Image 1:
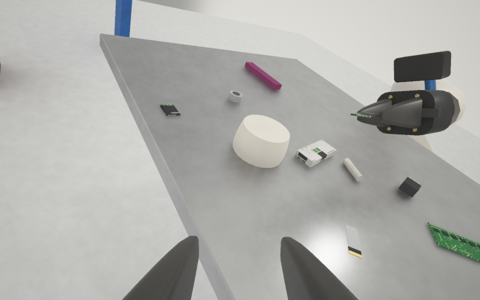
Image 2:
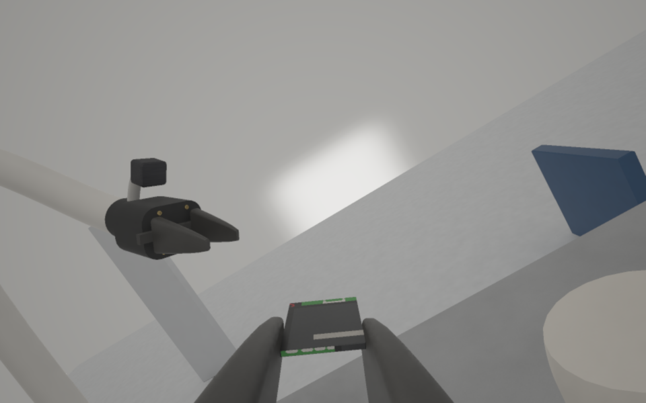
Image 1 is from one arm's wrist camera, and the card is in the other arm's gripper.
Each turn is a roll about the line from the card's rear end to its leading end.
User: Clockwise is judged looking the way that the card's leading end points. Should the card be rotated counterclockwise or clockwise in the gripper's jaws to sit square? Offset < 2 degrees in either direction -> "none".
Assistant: clockwise
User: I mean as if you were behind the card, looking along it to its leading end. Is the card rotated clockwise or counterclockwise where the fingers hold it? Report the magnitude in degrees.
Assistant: 7.0 degrees counterclockwise
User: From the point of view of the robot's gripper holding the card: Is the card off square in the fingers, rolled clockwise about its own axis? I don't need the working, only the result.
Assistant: no
